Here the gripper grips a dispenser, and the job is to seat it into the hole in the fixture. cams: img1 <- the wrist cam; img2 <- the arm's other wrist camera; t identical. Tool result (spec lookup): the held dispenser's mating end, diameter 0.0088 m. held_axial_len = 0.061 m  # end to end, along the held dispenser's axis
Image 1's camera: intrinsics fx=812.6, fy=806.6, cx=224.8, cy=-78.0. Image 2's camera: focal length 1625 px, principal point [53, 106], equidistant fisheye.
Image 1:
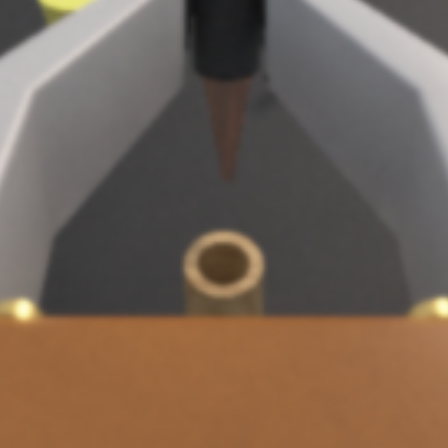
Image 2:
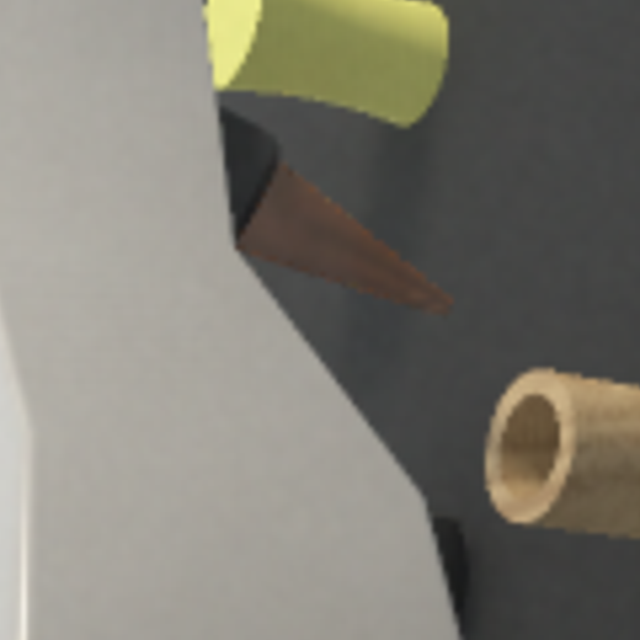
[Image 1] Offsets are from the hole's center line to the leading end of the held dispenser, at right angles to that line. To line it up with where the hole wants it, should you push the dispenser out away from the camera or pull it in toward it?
Pull in
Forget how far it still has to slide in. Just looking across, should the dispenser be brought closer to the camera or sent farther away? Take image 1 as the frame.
closer
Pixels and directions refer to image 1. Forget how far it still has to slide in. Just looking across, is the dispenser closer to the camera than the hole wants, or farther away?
farther away
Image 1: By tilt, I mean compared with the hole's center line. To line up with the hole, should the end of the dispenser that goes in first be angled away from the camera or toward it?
away
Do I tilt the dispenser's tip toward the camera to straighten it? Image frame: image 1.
No.
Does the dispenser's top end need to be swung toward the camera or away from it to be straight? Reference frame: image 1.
The top end needs to be swung toward the camera.
